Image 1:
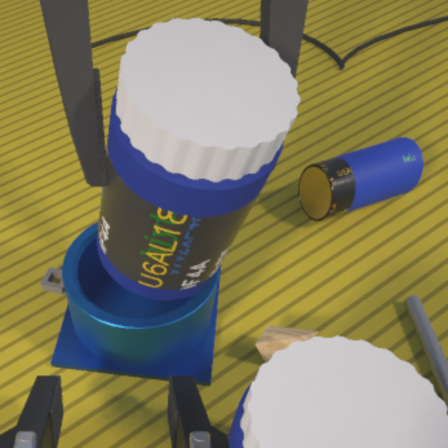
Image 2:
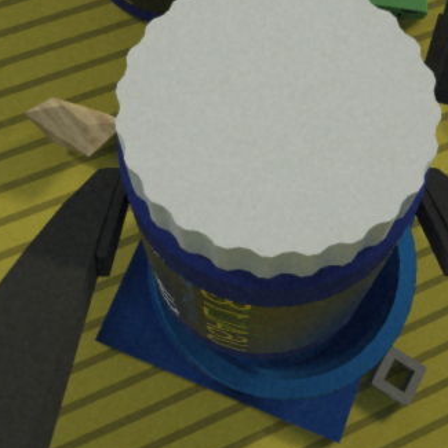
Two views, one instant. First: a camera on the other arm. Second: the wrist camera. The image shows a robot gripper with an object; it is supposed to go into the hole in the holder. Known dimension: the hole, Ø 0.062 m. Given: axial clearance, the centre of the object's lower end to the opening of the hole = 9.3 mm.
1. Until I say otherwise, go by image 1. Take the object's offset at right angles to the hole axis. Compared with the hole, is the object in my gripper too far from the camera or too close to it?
It's too far from the camera.
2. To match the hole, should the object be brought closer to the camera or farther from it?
Closer
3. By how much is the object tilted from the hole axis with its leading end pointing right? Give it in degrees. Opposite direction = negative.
-10.1
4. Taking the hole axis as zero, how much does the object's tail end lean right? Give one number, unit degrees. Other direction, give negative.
10.1
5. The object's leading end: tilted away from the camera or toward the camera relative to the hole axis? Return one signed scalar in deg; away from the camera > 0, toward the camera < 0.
9.2
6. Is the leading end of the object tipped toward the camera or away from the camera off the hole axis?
Away
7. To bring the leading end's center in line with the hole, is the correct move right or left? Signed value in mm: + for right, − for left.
-9.0
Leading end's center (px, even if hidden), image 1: (158,247)
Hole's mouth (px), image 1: (139,264)
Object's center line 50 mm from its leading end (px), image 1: (184,164)
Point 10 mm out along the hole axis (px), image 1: (139,249)
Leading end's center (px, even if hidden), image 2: (261,249)
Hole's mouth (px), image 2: (287,257)
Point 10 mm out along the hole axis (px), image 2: (294,253)
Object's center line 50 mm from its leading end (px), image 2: (269,176)
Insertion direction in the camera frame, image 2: [-0.14, 0.26, 0.96]
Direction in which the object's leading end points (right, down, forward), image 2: [-0.01, 0.45, 0.90]
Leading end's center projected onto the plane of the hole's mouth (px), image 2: (255,253)
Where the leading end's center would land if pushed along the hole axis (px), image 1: (158,262)
